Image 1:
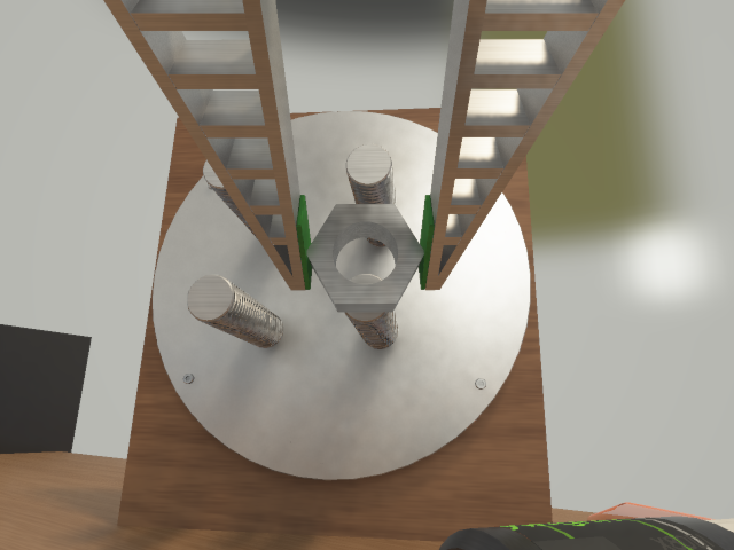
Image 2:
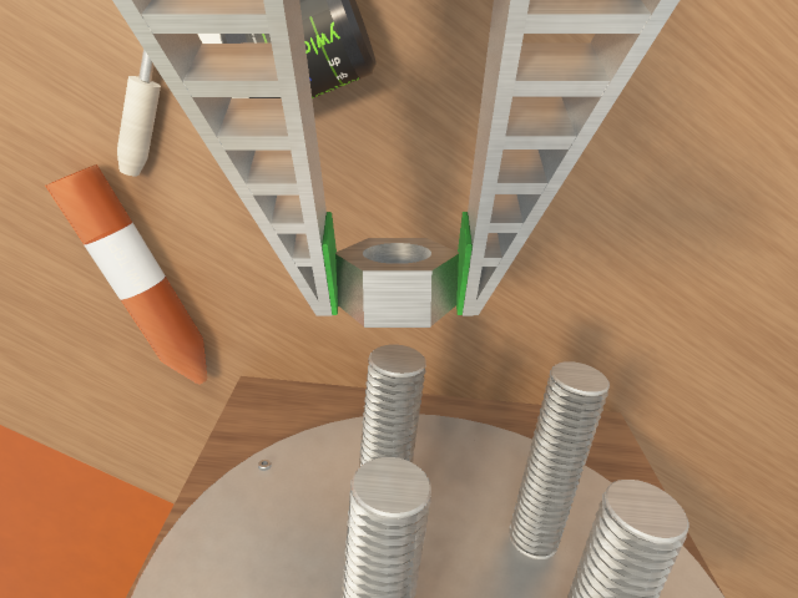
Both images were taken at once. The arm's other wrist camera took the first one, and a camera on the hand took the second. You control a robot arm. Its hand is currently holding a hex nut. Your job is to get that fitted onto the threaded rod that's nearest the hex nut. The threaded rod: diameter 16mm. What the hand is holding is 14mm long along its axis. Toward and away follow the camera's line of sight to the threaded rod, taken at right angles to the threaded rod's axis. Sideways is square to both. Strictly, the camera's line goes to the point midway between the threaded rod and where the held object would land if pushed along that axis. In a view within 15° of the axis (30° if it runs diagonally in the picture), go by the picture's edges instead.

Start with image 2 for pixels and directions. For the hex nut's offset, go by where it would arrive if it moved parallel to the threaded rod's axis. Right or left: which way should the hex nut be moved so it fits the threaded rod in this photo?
right

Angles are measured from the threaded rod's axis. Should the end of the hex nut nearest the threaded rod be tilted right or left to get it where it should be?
left

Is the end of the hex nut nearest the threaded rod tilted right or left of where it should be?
right

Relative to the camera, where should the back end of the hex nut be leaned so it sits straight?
Toward the camera

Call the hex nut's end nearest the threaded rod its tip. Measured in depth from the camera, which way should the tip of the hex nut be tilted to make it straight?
Away from the camera

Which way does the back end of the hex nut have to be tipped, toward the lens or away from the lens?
Toward the lens

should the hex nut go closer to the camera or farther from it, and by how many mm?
farther from the camera, 5 mm
